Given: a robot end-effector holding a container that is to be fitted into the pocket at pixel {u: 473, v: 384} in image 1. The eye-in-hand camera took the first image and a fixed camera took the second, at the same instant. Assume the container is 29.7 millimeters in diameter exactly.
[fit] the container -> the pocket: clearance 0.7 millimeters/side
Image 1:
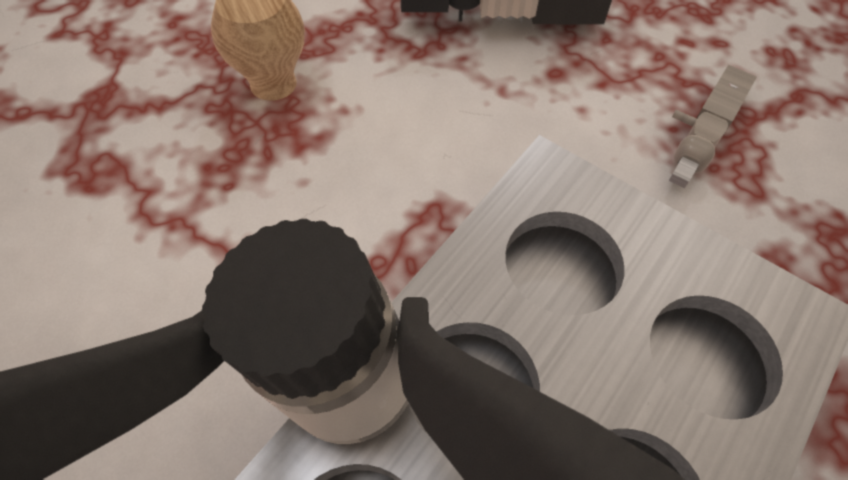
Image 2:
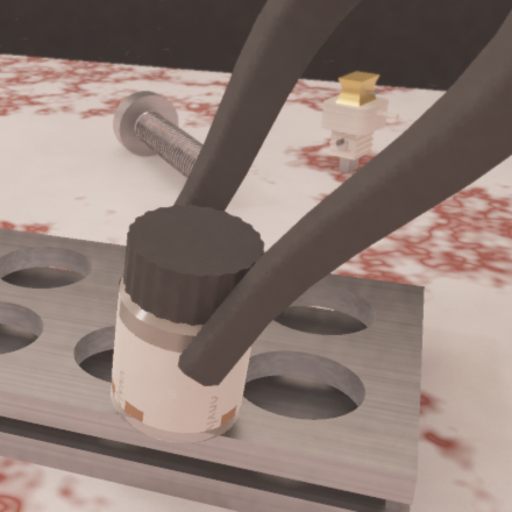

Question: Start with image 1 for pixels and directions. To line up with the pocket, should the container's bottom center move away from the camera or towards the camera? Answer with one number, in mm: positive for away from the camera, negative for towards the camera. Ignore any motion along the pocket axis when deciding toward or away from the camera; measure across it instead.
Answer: -1.1

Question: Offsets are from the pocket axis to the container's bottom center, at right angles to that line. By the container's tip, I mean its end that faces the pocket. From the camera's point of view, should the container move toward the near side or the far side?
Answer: Toward the near side.

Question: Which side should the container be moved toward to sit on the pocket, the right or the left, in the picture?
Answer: right
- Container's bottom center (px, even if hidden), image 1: x=352, y=378
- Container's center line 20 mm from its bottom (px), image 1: x=328, y=347
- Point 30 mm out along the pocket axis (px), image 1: x=486, y=334
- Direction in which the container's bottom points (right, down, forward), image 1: [0.13, 0.51, 0.85]
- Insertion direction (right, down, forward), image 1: [-0.02, 0.52, 0.86]
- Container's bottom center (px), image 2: x=174, y=403
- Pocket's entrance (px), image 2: x=133, y=353
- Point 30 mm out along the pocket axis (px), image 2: x=135, y=247
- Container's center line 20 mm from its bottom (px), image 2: x=182, y=335
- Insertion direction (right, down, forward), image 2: [0.02, 0.92, 0.39]
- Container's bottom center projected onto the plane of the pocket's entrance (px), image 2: x=173, y=411
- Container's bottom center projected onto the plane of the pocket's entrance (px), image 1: x=353, y=381
